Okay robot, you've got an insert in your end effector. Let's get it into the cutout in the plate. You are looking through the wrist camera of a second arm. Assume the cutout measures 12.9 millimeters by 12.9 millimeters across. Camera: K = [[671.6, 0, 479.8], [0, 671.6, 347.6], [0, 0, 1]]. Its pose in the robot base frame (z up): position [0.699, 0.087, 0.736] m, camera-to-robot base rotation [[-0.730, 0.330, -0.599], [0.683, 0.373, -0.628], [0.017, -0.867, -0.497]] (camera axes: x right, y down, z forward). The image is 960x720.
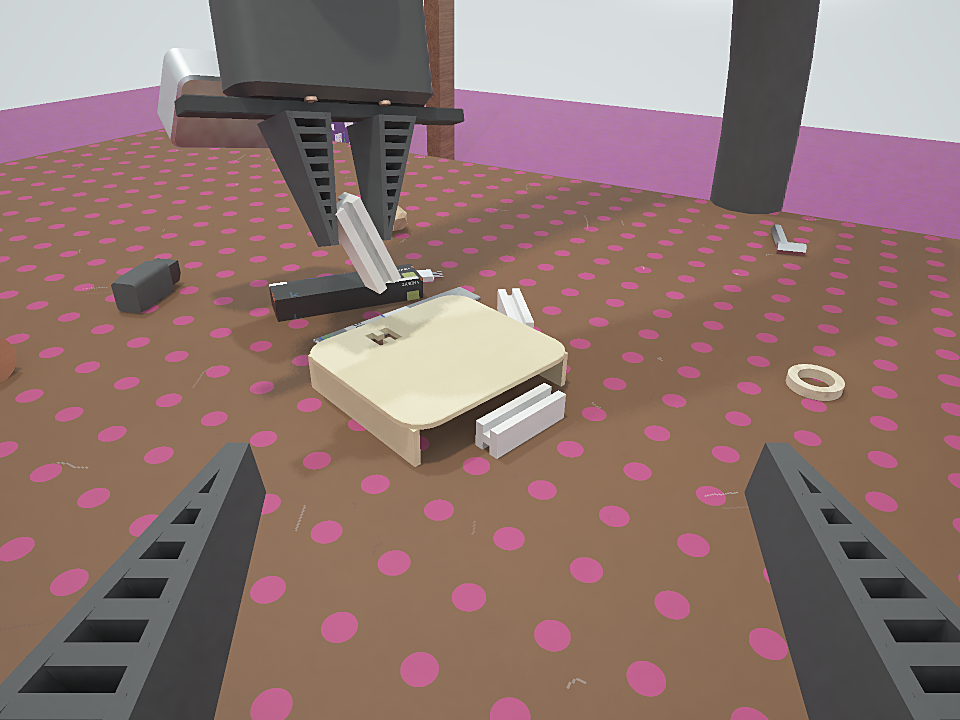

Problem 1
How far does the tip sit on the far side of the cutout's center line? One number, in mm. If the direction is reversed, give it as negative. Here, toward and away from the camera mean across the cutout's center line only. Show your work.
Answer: Tip at (383, 281), cutout at (383, 336)
Gap along the axis ≈ 29.9 mm
Pushed straight in, it lands at (386, 339)
Its miss has a component of 3.0 px to the near side
Scale that way ≈ 1.0 px/mm
Offset = 3.0 / 1.0 = 3.0 mm
Answer: -3.0
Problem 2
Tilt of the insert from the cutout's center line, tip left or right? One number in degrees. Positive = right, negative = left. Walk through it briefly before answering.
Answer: Tip at (383, 281)
30 mm back along its center line: (354, 228)
If it were straight, that would be at (379, 218)
The difference has a component of 25.8 px left
At about 2.35 px/mm, that's 25.8 / 2.35 = 11.0 mm
Its rear end leans asin(11.0 / 30) = 22° that way, so its tip points right
Answer: 22
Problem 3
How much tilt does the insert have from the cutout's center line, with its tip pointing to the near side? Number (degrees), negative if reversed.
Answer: -9
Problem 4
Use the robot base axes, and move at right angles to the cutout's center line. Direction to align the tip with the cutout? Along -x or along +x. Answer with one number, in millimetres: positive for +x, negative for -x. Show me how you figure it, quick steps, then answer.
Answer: Move right ≈ -1.4 mm, along [-0.82, 0.57, 0.00]
Move to the far side ≈ 3.0 mm, along [-0.57, -0.82, 0.00]
x: -1.4 × -0.82 + 3.0 × -0.57 = -0.6 mm
Answer: -0.6
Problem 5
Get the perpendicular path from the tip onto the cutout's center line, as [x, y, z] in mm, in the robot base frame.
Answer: [-0.5, -3.3, 0.0]
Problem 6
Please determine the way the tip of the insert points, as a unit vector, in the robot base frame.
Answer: [-0.38, 0.09, -0.92]
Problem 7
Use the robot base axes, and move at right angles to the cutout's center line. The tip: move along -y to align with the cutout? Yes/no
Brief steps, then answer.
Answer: Move right ≈ -1.4 mm, along [-0.82, 0.57, 0.00]
Move to the far side ≈ 3.0 mm, along [-0.57, -0.82, 0.00]
y: -1.4 × 0.57 + 3.0 × -0.82 = -3.3 mm
Answer: yes
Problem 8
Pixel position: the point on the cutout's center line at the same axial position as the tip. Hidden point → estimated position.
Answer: (379, 279)
